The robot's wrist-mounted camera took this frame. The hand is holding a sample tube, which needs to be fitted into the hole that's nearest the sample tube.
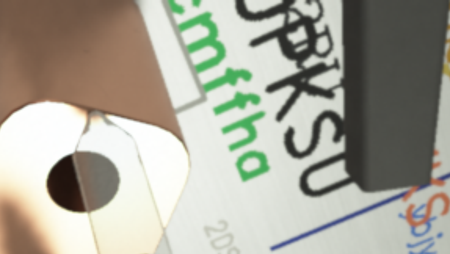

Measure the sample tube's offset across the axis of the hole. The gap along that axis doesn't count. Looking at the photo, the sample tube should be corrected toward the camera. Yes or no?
No
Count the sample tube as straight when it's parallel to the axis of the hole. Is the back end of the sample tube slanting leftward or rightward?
It slants rightward.
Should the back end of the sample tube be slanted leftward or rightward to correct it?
It should be slanted leftward.
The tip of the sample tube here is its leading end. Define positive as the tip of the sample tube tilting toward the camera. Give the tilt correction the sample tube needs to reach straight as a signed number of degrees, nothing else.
-6
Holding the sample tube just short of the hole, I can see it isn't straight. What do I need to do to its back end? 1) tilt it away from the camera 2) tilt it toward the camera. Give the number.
2
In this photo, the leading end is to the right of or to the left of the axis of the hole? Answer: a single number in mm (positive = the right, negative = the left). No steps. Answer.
4
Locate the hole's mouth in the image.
[83, 182]
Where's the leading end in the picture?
[95, 117]
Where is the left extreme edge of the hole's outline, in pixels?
[46, 190]
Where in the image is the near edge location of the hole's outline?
[76, 151]
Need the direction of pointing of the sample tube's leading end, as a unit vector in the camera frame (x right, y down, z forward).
[-0.23, -0.76, 0.60]
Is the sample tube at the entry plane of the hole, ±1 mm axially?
Yes
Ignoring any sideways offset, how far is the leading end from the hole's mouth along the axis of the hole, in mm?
0 mm
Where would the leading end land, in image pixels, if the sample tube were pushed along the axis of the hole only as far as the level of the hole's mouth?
[95, 116]
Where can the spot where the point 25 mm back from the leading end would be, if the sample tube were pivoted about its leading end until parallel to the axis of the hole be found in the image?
[117, 214]
